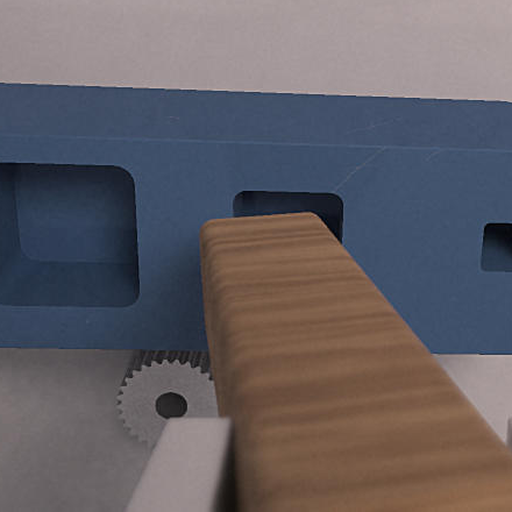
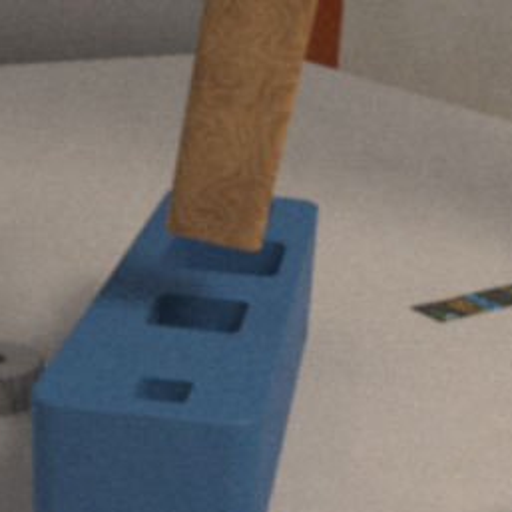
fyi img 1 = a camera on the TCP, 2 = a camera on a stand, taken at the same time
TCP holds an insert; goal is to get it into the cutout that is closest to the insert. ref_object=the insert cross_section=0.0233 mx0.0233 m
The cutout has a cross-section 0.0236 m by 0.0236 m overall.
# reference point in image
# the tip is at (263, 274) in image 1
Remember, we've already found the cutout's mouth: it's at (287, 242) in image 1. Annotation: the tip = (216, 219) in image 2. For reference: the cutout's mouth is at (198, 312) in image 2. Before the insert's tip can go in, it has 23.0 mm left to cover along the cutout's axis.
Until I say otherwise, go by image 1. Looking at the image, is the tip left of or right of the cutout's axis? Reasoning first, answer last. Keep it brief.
Tip at (263, 274), cutout at (287, 242)
Gap along the axis ≈ 23.0 mm
Pushed straight in, it lands at (270, 229)
Its miss has a component of 18.6 px left
Scale that way ≈ 4.64 px/mm
Offset = 18.6 / 4.64 = 4.0 mm
So: Left

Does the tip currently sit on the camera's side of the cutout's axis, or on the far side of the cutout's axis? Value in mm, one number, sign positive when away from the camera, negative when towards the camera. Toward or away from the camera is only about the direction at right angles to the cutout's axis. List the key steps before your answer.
Image 1: tip at (263, 274), cutout at (287, 242)
Image 2: tip at (216, 219), cutout at (198, 312)
Let g be the gap along the axis, d the offset away from image 1's camera, and s the offset to the right in image 1
s ≈ -4.0 mm
In image 1 it looks 6.6 mm out along the axis: 0.39 g + 0.92 d + 0.02 s = 6.6
In image 2 it looks 22.7 mm out along the axis: 0.94 g + 0.08 d - 0.34 s = 22.7
Solving: g = 22.9 mm, d = -2.5 mm
So: -2.5

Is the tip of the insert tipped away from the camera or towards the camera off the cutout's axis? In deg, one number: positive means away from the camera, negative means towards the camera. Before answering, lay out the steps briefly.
Tip at (263, 274)
50 mm back along its center line: (305, 374)
If it were straight, that would be at (240, 429)
The difference has a component of 54.7 px towards the camera
At about 6.24 px/mm, that's 54.7 / 6.24 = 8.8 mm
Its rear end leans asin(8.8 / 50) = 10° that way, so its tip points away from the camera
So: +10

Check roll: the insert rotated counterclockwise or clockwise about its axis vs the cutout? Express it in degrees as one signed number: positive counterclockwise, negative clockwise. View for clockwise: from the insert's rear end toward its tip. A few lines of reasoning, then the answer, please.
Across its tip, its midline runs from (202, 280) to (323, 269)
Matched to the cutout, that would run from (201, 277) to (323, 272)
So it's rolled about 3° counterclockwise
So: +3

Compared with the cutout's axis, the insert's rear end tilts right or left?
Right
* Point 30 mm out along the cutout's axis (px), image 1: (281, 306)
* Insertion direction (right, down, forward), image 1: [-0.06, -0.34, 0.94]
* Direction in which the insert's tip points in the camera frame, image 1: [-0.24, -0.19, 0.95]
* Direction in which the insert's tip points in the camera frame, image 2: [-0.21, 0.76, 0.61]
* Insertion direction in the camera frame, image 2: [-0.08, 0.88, 0.46]
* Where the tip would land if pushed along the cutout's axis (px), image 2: (212, 308)

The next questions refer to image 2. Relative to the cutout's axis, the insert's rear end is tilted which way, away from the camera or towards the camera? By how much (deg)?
Towards, 11°
